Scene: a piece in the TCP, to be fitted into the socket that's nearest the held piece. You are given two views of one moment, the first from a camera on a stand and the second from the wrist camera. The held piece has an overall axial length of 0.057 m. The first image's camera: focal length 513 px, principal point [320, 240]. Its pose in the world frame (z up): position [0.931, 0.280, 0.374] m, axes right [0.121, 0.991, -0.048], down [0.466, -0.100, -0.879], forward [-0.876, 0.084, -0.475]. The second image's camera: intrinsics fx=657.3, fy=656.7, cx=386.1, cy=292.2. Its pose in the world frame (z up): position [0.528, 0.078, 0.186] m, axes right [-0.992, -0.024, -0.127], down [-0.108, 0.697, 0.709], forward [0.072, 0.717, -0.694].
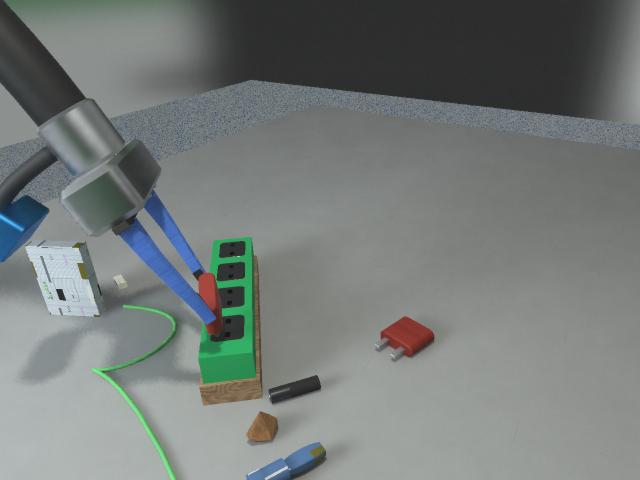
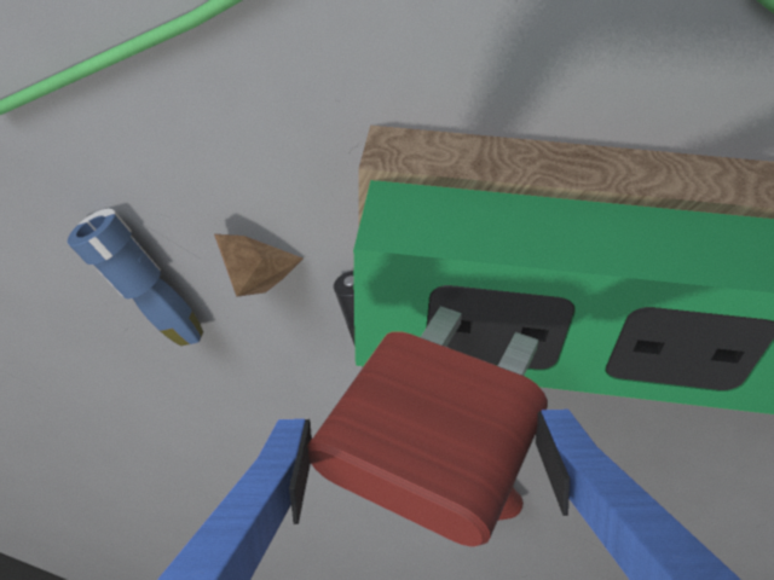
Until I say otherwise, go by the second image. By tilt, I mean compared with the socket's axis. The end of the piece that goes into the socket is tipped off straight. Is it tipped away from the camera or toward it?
away
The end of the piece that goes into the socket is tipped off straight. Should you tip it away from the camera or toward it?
toward
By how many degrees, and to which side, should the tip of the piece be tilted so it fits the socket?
21° to the left
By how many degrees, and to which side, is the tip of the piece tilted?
21° to the right
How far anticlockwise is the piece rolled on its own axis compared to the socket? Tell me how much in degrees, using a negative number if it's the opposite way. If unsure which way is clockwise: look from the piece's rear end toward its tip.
4
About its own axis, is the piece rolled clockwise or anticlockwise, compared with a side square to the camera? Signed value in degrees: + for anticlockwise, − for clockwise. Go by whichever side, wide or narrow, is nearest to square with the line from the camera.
16
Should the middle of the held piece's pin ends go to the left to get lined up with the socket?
no
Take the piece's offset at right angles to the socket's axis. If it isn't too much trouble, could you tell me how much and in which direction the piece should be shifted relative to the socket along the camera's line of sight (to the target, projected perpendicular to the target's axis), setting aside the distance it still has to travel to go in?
10.2 mm away from the camera
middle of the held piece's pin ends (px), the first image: [216, 324]
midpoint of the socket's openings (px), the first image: [227, 327]
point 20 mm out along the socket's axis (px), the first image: [225, 311]
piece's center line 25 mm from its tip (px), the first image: [212, 310]
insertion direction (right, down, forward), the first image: [0.05, 0.88, 0.47]
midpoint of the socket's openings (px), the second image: [496, 330]
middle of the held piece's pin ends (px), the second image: [488, 326]
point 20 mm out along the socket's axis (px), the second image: [495, 385]
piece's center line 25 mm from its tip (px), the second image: [450, 392]
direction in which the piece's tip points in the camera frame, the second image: [0.47, -0.63, 0.62]
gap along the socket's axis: 7.8 mm
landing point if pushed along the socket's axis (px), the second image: [488, 306]
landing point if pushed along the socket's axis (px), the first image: [217, 331]
